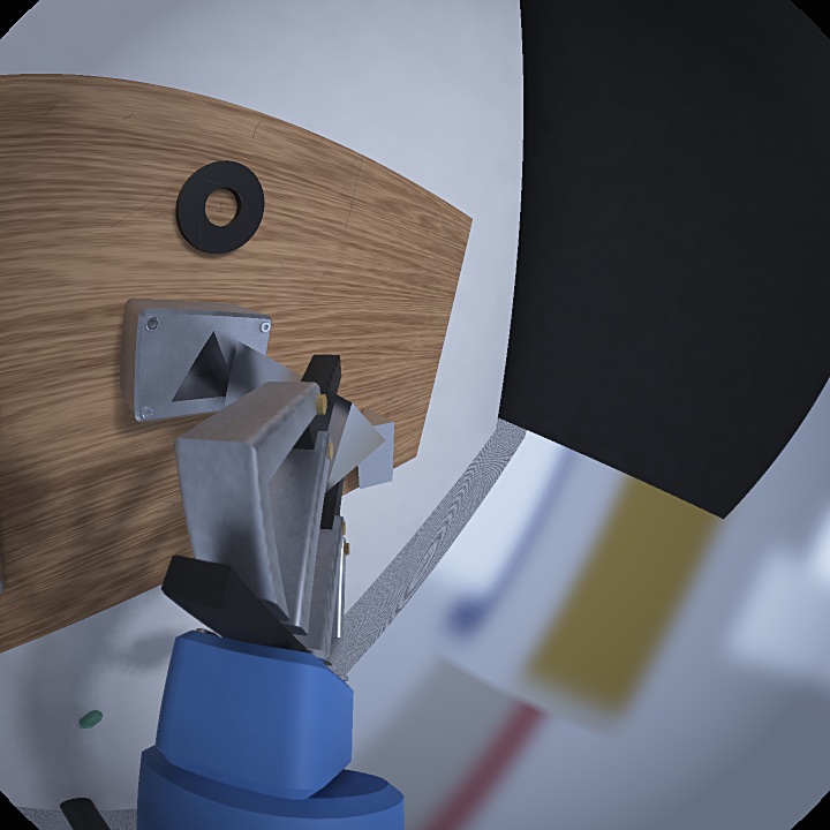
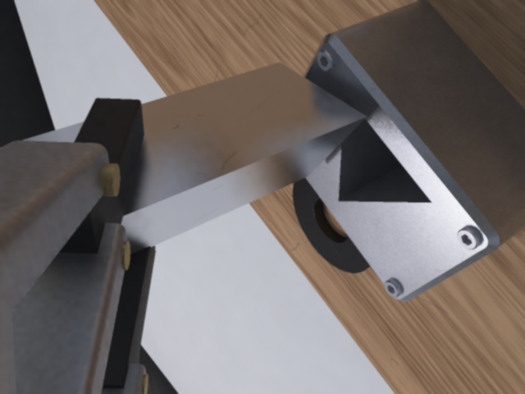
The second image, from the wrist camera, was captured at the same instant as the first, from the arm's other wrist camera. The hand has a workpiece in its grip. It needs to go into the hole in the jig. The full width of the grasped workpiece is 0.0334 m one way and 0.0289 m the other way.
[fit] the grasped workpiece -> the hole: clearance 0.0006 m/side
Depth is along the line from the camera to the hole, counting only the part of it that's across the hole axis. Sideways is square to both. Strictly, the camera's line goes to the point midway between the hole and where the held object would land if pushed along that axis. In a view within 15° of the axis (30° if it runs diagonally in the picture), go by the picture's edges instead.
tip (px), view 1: (246, 377)
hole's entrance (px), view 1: (208, 376)
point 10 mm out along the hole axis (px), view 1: (217, 383)
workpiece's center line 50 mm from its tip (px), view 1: (316, 422)
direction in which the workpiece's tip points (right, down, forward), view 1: [-0.82, -0.40, 0.41]
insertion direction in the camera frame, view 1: [-0.81, -0.37, 0.46]
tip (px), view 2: (315, 119)
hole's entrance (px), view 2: (368, 166)
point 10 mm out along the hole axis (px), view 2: (341, 181)
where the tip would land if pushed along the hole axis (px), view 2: (328, 113)
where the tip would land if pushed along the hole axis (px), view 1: (242, 374)
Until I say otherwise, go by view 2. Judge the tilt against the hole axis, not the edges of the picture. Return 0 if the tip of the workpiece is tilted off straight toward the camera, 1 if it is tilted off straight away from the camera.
1
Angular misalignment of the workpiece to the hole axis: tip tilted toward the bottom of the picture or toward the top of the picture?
down
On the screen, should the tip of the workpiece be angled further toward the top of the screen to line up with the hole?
Yes
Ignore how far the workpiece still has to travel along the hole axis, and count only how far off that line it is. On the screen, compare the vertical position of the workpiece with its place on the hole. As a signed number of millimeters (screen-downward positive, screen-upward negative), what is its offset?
-17.5 mm
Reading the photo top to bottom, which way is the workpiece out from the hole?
Toward the top
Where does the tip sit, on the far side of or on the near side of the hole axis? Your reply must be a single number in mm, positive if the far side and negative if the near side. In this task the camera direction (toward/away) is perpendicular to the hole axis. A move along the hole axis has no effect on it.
5.5
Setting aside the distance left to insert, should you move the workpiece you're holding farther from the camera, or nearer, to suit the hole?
Nearer
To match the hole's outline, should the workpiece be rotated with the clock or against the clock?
with
